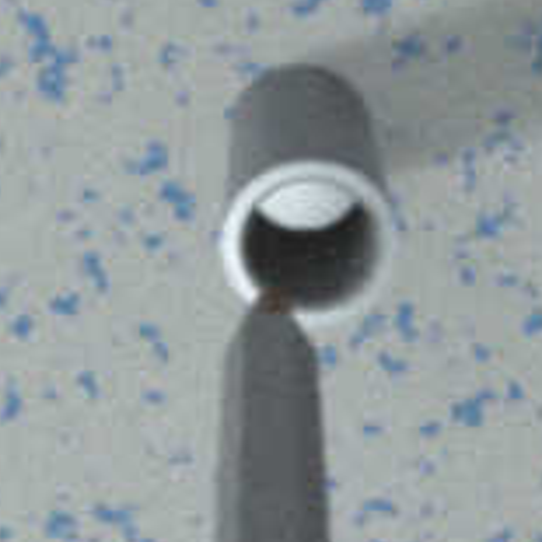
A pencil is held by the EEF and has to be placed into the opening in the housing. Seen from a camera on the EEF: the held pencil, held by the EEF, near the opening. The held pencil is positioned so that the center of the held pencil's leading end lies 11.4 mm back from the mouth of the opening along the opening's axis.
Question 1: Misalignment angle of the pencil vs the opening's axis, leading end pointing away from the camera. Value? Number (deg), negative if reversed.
0
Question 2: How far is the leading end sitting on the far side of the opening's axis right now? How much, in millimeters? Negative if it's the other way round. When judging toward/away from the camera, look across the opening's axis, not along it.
0.8
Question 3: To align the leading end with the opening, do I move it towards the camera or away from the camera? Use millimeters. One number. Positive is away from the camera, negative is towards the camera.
-0.8
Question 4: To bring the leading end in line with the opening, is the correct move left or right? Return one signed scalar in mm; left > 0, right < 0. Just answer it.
-5.4
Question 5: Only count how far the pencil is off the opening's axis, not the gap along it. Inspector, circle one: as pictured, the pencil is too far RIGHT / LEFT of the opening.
Left
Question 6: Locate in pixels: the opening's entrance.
(310, 245)
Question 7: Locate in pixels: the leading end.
(269, 282)
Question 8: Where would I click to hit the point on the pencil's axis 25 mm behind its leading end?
(270, 358)
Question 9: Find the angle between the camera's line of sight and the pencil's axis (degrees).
20
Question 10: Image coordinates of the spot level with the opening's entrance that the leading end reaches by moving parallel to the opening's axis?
(269, 253)
